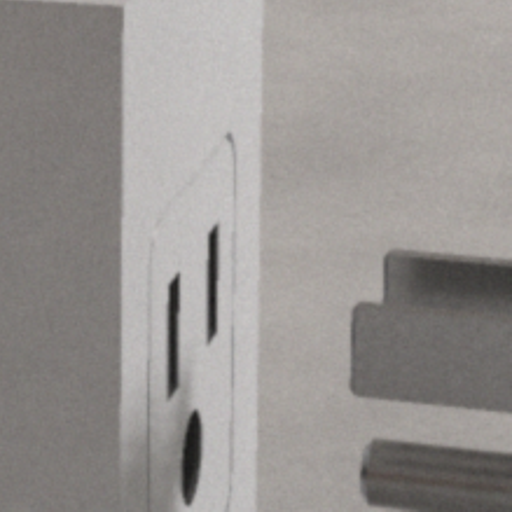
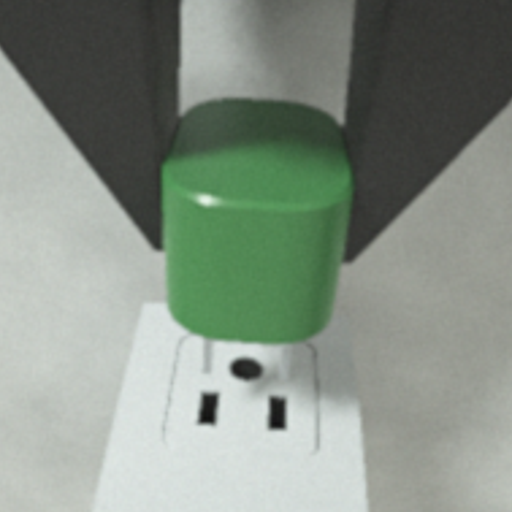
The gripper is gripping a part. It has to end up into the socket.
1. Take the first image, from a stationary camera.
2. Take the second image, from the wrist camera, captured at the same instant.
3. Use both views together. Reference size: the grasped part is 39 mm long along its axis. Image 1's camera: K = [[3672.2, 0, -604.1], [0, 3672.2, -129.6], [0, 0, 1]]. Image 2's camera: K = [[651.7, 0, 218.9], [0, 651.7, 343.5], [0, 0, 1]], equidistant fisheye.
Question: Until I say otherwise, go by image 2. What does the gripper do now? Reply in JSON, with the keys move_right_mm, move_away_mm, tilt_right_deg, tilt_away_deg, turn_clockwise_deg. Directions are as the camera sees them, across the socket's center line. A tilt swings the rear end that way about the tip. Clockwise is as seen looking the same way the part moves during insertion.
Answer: {"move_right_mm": 0.1, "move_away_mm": 0.5, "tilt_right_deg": 0, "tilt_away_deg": 0, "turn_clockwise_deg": 0}
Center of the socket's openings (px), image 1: x=192, y=378
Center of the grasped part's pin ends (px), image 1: x=366, y=390
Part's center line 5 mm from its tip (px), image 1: x=440, y=398
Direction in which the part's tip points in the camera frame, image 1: [-0.91, -0.05, 0.41]
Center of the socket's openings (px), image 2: x=244, y=390
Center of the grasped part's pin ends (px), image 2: x=247, y=345
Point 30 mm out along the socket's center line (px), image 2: x=253, y=260
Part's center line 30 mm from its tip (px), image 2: x=256, y=195
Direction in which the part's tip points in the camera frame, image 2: [-0.02, 0.74, 0.68]
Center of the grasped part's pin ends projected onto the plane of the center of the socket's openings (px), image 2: x=243, y=392
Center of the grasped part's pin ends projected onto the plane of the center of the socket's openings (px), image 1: x=193, y=372
